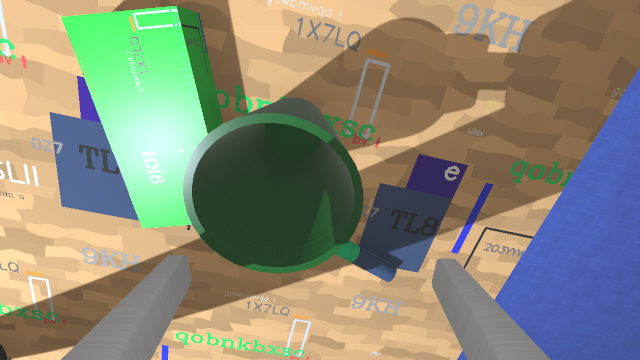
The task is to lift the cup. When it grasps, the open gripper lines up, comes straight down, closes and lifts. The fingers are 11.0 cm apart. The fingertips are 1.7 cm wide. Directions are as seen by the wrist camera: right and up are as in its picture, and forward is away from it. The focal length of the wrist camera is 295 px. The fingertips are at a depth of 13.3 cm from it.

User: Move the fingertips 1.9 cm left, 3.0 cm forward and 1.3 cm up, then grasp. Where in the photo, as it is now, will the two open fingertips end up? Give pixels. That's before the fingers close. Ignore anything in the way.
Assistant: [178, 228] and [378, 231]

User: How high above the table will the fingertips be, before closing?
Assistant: 7.9 cm

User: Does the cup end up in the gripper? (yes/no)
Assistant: no

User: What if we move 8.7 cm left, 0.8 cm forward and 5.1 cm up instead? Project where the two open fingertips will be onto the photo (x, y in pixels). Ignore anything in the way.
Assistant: [14, 154] and [247, 159]

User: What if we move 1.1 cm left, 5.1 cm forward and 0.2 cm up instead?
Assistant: [208, 239] and [384, 242]

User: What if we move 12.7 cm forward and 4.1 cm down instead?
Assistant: [253, 271] and [378, 273]

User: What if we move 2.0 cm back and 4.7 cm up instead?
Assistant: [165, 160] and [454, 165]
